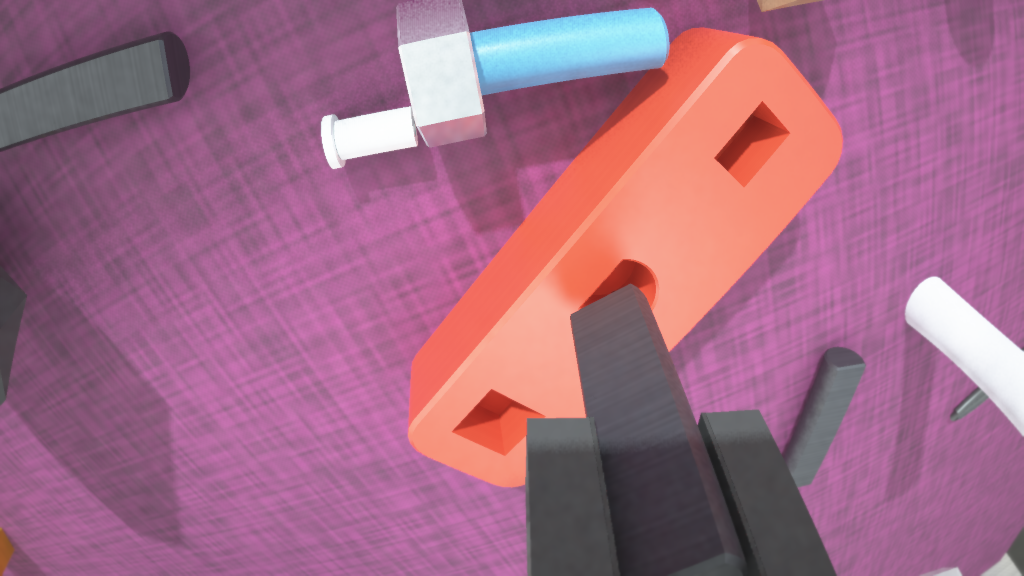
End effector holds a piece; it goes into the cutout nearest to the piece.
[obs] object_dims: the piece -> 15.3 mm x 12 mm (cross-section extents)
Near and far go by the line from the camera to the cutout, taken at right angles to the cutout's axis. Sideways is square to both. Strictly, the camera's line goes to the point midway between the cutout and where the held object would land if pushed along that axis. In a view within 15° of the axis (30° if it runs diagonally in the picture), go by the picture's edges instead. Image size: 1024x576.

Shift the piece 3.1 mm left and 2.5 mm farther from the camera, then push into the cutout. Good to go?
No. That move goes the wrong way. Tilt the piece's rear end 5° right and 4° farther from the camera, pivoting on its leading end. Twist it 21° counterclockwise, as seen from its rear end. Shift the piece 3.1 mm right and 2.5 mm farther from the camera. Then push it straight in.
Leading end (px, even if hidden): (609, 314)
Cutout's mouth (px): (619, 297)
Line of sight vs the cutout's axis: 35°
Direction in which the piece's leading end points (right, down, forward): [0.00, -0.48, 0.88]
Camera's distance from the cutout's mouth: 11.1 cm
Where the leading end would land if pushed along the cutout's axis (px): (600, 295)
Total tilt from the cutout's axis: 7°
